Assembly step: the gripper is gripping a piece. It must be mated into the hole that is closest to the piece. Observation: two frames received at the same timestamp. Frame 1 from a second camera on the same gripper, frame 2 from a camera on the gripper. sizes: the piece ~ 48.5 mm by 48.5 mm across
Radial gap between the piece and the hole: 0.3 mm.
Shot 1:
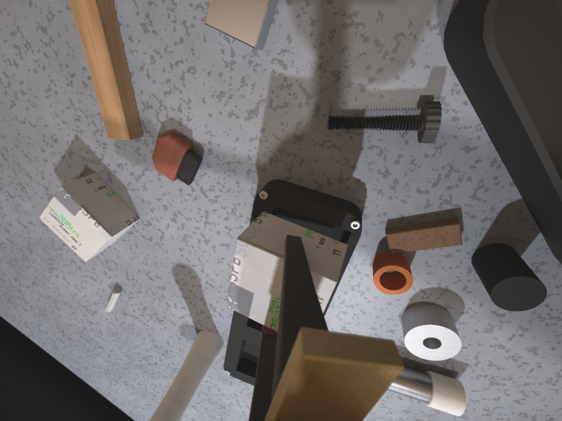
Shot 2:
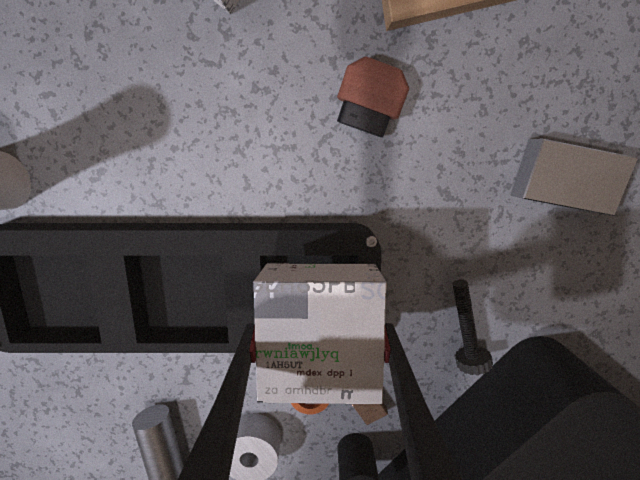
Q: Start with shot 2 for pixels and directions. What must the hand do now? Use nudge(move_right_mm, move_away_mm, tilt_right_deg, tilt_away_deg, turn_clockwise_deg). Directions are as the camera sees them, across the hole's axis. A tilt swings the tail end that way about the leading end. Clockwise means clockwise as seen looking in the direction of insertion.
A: nudge(-5.7, 2.4, 1, 6, 0)
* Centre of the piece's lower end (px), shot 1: (294, 260)
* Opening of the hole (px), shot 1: (301, 250)
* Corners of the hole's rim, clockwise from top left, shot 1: (273, 206), (351, 232), (327, 289), (260, 265)
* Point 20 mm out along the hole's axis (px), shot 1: (295, 269)
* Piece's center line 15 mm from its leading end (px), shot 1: (284, 276)
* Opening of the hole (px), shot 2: (309, 301)
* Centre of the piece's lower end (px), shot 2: (320, 315)
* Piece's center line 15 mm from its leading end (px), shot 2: (320, 328)
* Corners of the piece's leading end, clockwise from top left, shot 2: (267, 263), (375, 263), (372, 364), (269, 363)
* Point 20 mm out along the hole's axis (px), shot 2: (308, 319)
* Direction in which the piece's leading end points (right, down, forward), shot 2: [0.02, -0.16, 0.99]
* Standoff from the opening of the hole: 19.7 mm
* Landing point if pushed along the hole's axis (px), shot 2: (320, 297)
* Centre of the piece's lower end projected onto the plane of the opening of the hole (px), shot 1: (300, 242)
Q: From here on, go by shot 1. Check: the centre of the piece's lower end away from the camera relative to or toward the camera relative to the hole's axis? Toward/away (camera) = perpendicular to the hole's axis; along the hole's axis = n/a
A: Toward
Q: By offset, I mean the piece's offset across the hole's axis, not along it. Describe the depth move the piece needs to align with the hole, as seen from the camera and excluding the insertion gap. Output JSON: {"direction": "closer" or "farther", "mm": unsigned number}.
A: {"direction": "farther", "mm": 5.7}
